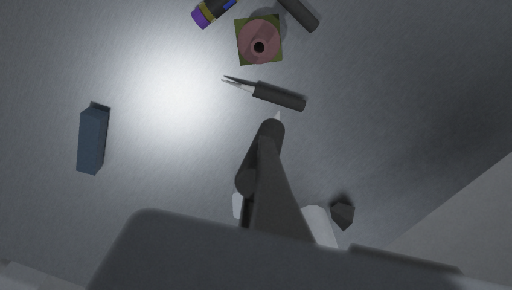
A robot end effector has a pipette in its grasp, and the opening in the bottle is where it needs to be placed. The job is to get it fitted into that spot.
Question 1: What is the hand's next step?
Swing the pipette's rear end 9° right and 3° toward the bottom of the picture, pivoting on its leading end. Shift the pipette 15.7 mm left and 39.8 mm toward the top of the picture. Then slide it straight in.
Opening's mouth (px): [259, 47]
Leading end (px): [278, 111]
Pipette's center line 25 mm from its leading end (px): [275, 120]
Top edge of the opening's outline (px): [259, 41]
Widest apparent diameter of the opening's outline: 11 px
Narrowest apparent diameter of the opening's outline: 11 px
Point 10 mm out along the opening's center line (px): [259, 48]
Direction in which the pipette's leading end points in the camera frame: [0.17, -0.37, 0.91]
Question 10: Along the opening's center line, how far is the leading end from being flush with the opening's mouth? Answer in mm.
Can't tell exactly when looking along the axis: about 81 to 113 mm. A side view would settle it.
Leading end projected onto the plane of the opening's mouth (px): [273, 86]
